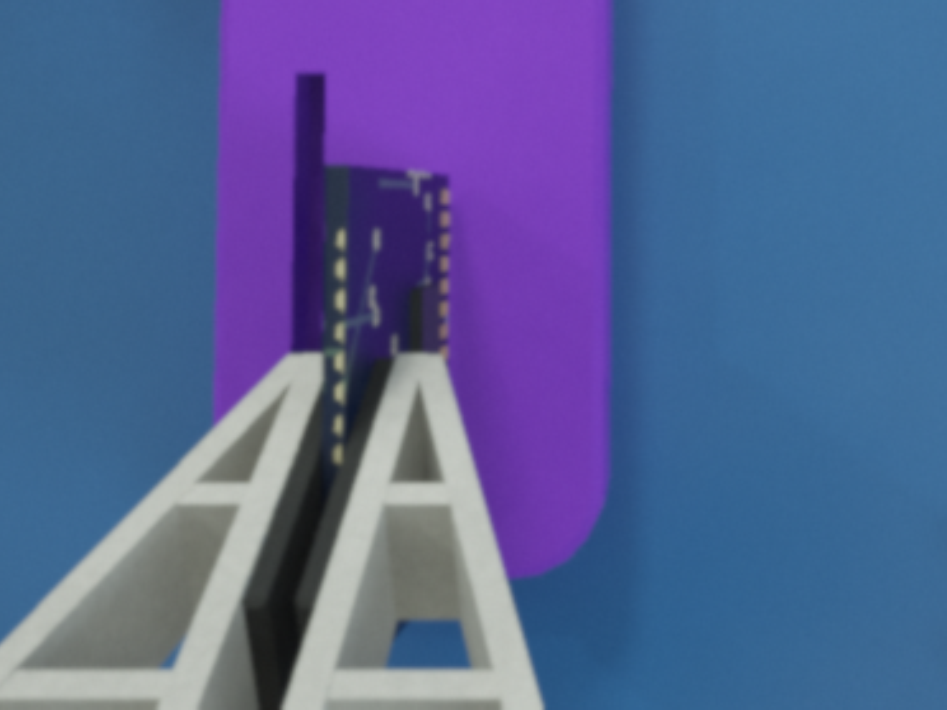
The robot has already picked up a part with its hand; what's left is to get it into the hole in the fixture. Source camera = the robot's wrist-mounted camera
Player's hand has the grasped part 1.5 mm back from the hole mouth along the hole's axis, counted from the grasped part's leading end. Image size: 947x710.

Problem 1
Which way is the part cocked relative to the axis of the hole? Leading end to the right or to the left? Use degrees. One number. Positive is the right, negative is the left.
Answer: 0
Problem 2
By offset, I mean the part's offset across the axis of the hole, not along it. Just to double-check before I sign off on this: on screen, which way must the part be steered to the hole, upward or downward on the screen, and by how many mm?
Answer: Upward, 8.9 mm
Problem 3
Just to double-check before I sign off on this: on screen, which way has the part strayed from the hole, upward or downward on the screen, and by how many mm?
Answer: Downward, 8.9 mm
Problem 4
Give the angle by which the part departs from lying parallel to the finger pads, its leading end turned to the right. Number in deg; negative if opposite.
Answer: 0
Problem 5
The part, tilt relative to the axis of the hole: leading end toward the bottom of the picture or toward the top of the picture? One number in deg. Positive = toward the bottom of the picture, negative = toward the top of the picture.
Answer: 0
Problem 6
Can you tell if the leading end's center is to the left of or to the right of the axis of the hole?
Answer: Right
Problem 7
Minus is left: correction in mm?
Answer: -12.4 mm
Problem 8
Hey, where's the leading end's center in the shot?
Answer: (439, 373)
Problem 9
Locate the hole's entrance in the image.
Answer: (307, 274)
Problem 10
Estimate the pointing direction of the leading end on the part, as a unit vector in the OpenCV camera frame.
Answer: [0.00, 0.06, 1.00]
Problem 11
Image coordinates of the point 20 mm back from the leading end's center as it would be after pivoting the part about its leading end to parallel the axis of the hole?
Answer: (395, 398)
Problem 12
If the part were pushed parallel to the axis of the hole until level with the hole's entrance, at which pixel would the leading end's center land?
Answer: (441, 372)
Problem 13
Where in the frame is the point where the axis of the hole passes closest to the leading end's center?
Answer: (303, 275)
